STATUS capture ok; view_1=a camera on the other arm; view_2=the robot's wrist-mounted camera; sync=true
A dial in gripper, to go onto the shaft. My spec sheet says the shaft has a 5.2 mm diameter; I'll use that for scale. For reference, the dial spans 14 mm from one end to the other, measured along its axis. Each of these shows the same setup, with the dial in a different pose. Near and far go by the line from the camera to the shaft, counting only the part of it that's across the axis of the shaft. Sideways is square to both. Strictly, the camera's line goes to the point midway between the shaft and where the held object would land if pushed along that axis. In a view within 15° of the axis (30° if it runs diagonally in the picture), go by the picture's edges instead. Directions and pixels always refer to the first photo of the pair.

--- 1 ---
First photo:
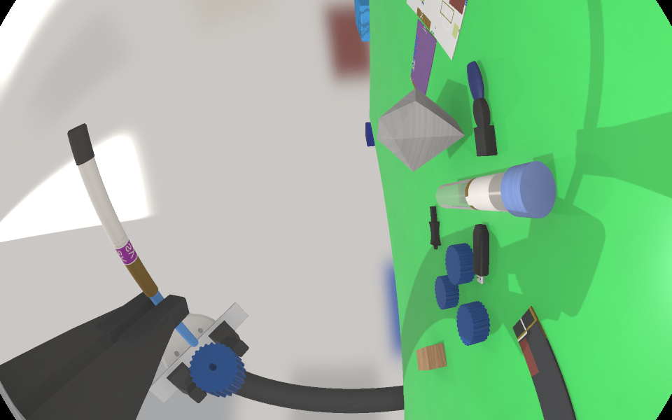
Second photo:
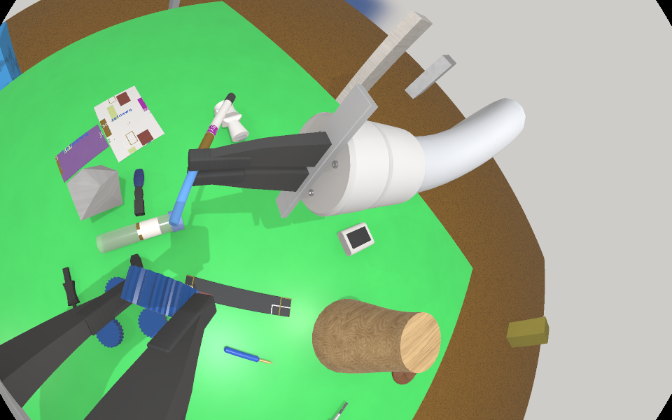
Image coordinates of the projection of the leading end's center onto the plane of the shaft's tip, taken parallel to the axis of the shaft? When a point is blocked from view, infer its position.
[193, 348]

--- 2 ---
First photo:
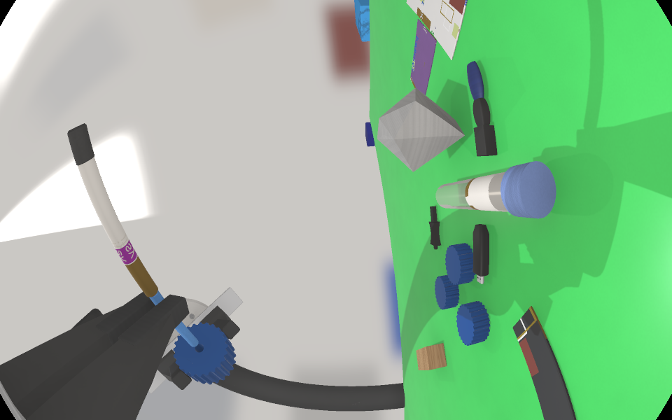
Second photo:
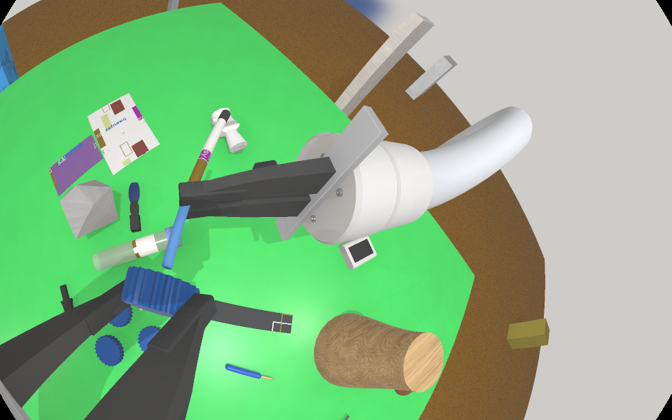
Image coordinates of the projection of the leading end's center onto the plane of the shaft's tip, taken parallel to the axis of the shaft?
[194, 343]

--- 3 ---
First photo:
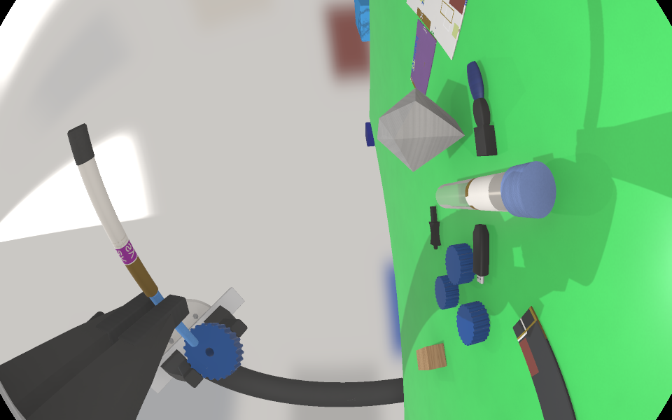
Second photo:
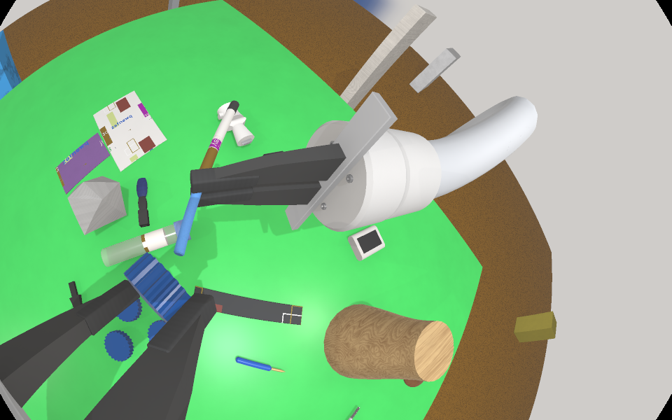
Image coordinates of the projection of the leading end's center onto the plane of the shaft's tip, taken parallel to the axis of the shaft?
[200, 342]

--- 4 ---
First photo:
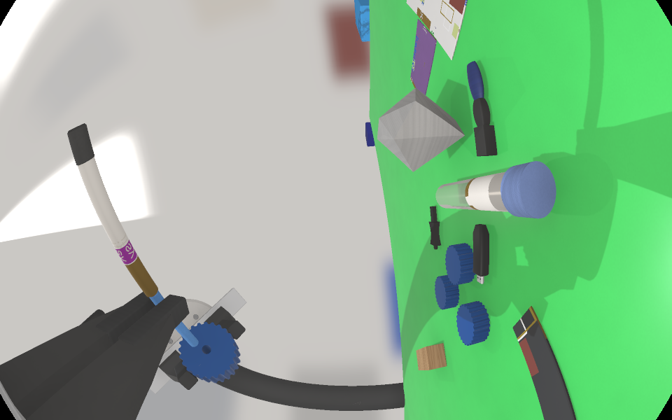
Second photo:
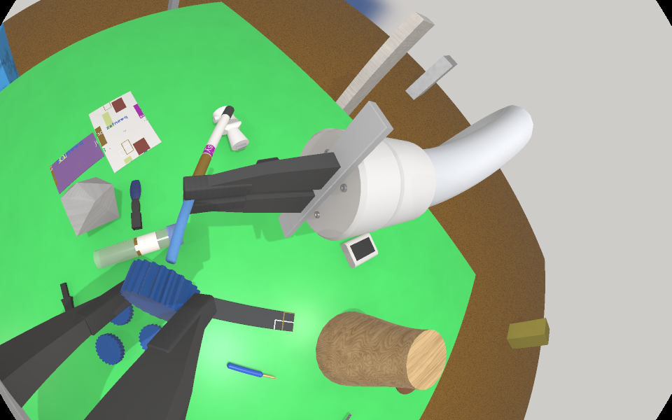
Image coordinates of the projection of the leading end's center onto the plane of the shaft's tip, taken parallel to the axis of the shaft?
[200, 343]
